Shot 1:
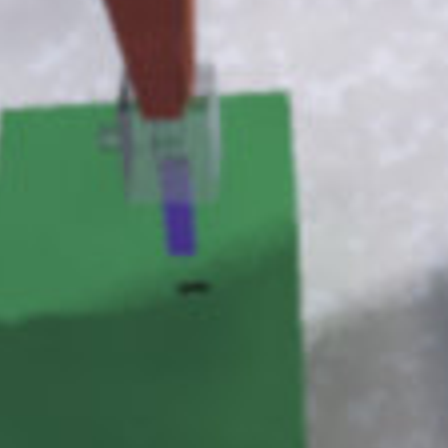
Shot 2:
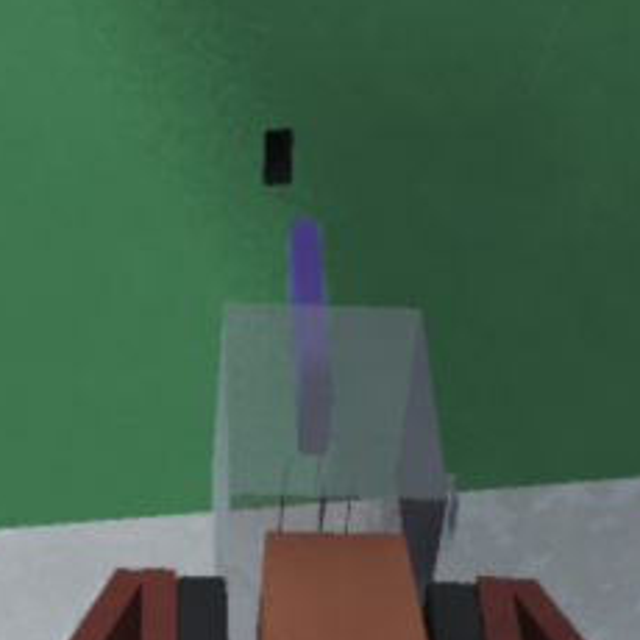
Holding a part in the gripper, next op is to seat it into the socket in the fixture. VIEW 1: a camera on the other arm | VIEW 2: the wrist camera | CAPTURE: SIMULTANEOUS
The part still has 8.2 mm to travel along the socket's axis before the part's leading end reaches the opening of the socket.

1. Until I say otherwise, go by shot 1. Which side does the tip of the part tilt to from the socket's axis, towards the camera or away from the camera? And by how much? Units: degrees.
Towards, 5°
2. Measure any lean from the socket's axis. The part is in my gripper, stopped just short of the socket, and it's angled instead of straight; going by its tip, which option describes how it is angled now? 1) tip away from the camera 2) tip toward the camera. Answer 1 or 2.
2
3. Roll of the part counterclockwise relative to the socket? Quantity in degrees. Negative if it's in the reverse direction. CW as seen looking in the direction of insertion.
-3
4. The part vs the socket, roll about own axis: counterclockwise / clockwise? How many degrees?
Clockwise, 3°
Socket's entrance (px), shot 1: [193, 287]
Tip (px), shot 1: [182, 251]
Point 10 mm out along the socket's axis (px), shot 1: [186, 240]
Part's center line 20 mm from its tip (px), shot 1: [171, 140]
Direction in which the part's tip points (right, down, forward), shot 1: [0.06, 0.73, 0.69]
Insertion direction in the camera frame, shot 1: [0.09, 0.65, 0.75]
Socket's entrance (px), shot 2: [278, 157]
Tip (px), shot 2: [301, 245]
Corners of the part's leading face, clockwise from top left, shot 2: [291, 217], [317, 218], [312, 272], [285, 271]
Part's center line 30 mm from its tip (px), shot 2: [329, 599]
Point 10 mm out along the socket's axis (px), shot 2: [300, 254]
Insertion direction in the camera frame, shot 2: [-0.12, -0.73, 0.67]
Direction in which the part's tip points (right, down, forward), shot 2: [-0.02, -0.72, 0.70]
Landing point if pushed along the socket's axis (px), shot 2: [283, 166]
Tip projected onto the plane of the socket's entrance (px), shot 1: [188, 289]
